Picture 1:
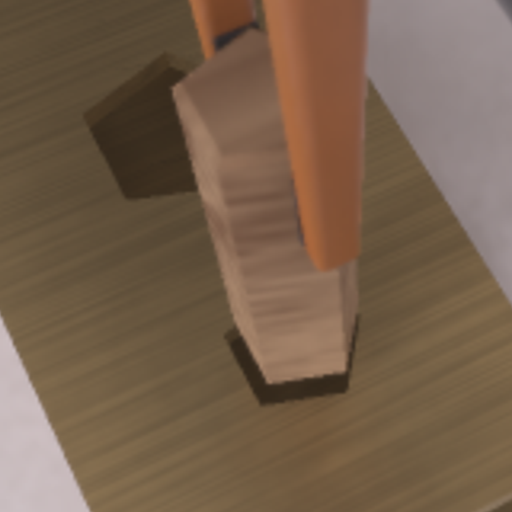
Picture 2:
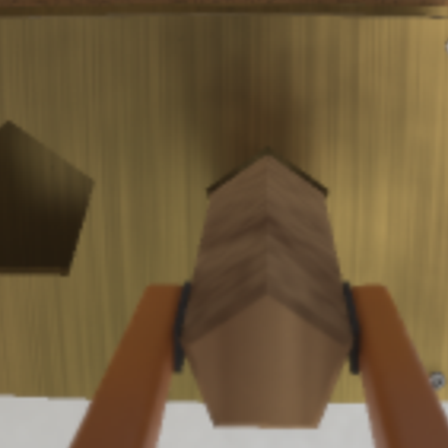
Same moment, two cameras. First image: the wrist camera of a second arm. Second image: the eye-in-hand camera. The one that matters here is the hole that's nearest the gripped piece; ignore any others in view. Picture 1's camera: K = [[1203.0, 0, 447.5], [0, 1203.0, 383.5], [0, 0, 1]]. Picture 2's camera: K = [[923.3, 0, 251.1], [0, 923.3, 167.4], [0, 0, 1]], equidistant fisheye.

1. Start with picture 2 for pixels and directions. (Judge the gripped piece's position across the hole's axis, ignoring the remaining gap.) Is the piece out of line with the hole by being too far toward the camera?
Yes
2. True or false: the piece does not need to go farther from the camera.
False
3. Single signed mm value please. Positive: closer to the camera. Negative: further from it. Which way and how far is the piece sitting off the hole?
1
